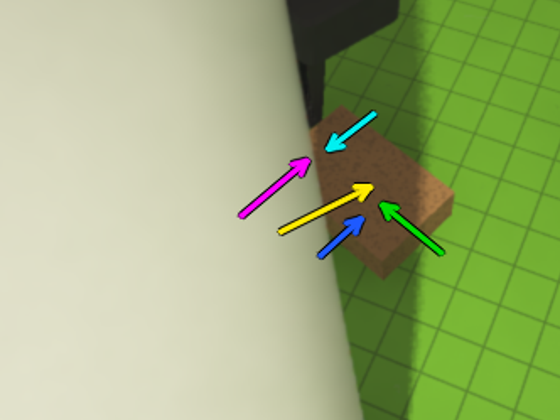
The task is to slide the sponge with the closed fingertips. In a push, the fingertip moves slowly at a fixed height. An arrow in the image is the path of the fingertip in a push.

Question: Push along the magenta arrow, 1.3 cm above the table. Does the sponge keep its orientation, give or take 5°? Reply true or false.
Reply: false
